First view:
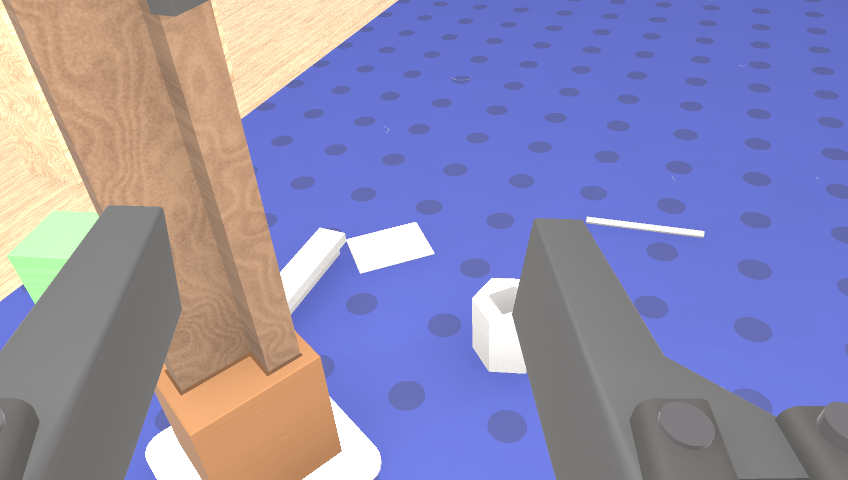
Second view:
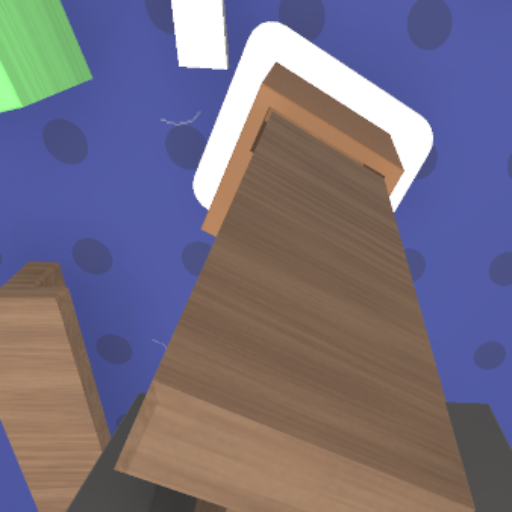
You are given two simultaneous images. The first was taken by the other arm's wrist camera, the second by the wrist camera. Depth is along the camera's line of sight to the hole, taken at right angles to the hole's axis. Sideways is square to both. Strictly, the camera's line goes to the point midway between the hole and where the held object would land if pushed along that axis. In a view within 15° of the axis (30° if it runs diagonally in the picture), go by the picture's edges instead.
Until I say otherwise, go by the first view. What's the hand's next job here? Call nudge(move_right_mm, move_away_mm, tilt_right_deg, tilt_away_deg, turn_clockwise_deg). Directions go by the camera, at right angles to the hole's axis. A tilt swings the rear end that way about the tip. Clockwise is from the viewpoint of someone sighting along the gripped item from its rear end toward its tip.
nudge(-0.3, 0.4, 0, 0, 0)
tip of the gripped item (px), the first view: (226, 353)
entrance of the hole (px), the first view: (225, 353)
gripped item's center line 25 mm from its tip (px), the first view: (207, 298)
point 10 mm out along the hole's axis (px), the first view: (218, 332)
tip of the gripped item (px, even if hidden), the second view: (302, 201)
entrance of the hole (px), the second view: (300, 200)
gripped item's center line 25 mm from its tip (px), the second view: (298, 228)
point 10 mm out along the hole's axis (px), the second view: (299, 211)
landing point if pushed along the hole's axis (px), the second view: (302, 201)
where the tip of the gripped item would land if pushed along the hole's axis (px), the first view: (226, 353)
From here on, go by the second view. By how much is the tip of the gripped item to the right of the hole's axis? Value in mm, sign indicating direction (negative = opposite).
0.5
